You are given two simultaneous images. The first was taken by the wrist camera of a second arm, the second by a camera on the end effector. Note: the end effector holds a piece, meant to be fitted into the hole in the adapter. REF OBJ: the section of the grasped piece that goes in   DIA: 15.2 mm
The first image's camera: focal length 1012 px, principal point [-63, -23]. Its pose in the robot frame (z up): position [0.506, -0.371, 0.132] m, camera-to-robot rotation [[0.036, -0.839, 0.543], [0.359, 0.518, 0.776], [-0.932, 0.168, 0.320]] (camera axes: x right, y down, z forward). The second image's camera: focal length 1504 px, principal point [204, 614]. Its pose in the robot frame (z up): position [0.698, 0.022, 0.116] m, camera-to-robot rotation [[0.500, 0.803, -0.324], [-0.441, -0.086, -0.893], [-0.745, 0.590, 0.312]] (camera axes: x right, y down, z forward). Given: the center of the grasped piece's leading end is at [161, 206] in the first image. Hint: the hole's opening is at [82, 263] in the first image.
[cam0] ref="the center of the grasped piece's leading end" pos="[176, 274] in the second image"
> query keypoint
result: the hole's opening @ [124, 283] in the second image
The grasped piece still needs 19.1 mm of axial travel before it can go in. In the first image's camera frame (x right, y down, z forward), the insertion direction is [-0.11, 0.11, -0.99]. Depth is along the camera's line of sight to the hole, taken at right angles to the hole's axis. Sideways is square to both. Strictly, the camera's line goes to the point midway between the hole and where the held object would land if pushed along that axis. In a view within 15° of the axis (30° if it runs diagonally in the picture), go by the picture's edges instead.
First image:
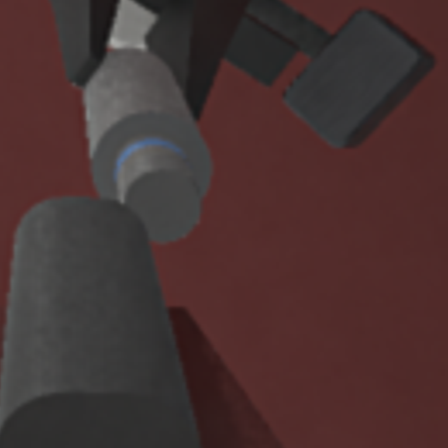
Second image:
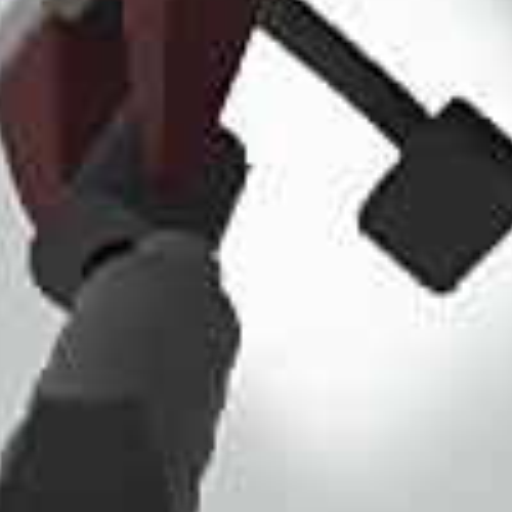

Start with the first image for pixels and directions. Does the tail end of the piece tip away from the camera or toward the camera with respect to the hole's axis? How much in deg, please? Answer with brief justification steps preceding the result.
Tip at [161, 206]
50 mm back along its center line: [140, 128]
If it were straight, that would be at [140, 136]
The difference has a component of 7.0 px toward the camera
At about 4.1 px/mm, that's 7.0 / 4.1 = 1.7 mm
Its tail end leans asin(1.7 / 50) = 2° that way, so its tip points away from the camera
=> toward, 2 degrees
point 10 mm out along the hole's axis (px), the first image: [80, 242]
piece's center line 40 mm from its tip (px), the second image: [134, 389]
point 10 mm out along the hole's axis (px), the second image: [113, 306]
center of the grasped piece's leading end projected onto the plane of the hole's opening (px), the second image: [196, 231]
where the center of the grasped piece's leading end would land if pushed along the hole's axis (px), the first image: [173, 243]
